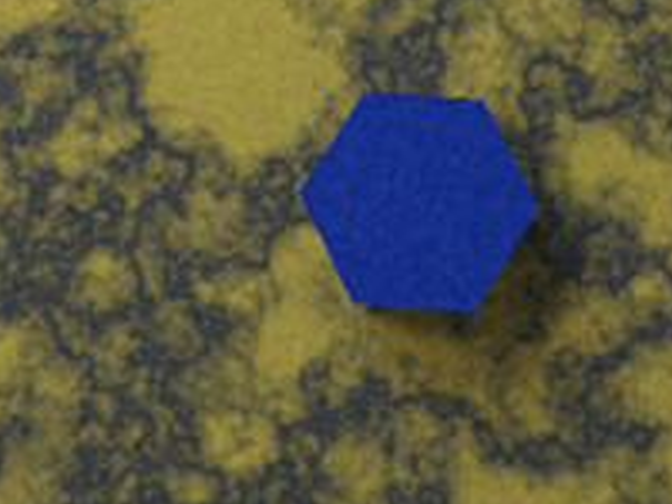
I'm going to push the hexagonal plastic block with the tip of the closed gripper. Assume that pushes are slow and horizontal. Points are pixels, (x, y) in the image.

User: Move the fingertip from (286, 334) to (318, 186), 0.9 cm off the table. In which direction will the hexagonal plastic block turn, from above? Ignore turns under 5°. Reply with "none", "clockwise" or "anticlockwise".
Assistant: clockwise

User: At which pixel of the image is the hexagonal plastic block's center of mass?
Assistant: (416, 200)
